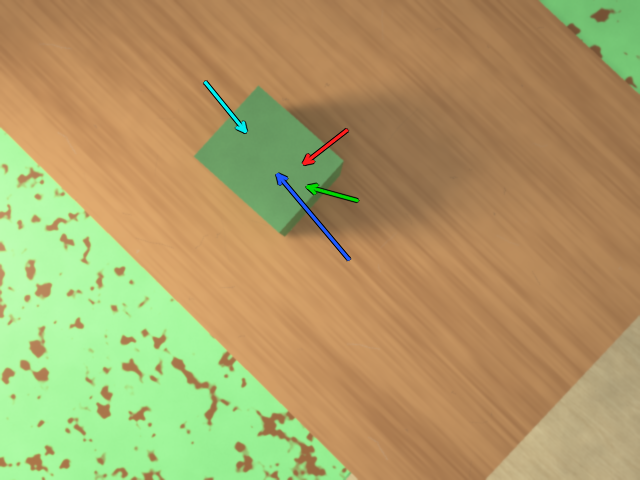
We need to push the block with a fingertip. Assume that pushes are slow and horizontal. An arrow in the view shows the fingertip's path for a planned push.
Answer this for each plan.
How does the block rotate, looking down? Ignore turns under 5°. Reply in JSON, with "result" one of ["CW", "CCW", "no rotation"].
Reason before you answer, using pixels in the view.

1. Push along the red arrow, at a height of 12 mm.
Center of mass: [272, 166]
Path: [346, 130] to [304, 163]
Looking along the push, its line passes 8 mm left of the center of mass.
Pushing on the left turns it clockwise.
Answer: {"result": "CW"}
